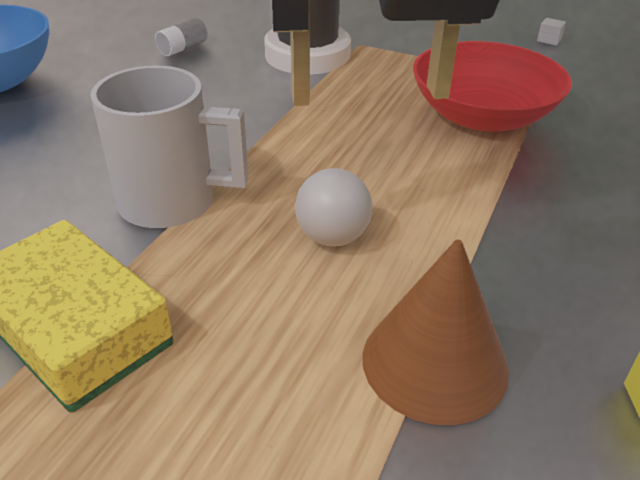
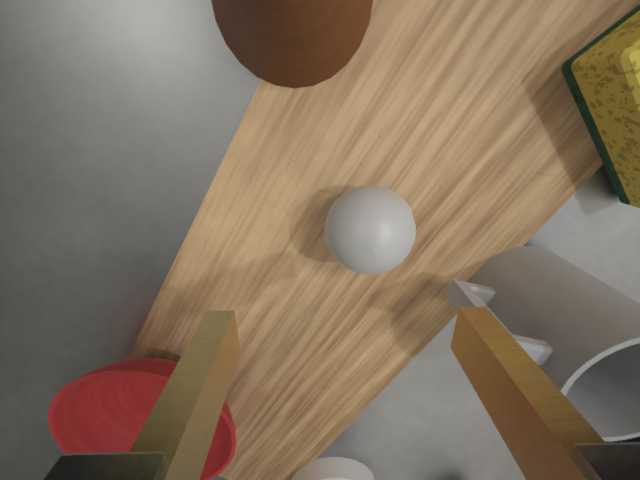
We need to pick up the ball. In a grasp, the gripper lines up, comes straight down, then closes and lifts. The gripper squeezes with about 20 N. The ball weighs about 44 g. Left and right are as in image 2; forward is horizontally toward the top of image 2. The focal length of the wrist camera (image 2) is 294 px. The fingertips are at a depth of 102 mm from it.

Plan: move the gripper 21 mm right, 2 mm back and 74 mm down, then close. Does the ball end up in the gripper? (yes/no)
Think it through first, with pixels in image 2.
Open fingertips: (305, 245) and (433, 243)
Their height above the table: 30 mm
Way in: clear.
The fingers overlap it by 22 mm from their tips.
Width at the pads: 50 mm
Once gripped, the pads press on it about 10° from head-on.
Weight: about 44 g
Center of mass: (369, 230), 7 mm horizontally from the middle of where it's gripped
The pads can hold that.
Answer: yes

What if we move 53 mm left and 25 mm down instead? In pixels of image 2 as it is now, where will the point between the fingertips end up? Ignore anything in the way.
(216, 289)

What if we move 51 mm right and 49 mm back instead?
(465, 420)
